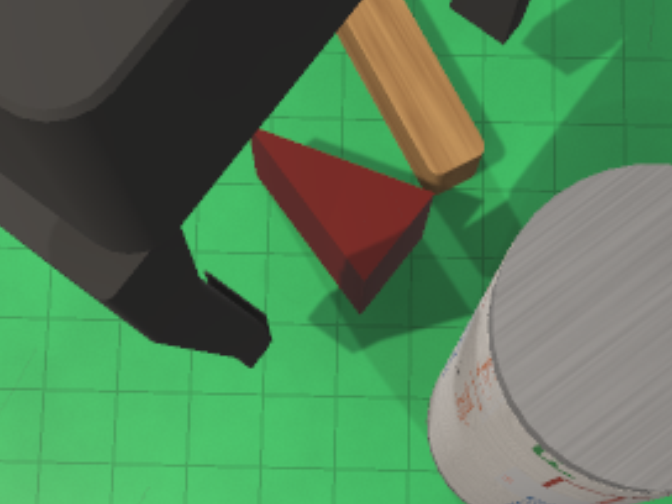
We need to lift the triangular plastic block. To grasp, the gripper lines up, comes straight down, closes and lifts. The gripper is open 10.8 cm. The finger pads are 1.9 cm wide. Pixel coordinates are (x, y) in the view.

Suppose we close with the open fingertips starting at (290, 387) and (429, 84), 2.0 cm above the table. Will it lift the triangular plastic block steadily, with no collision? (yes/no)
yes
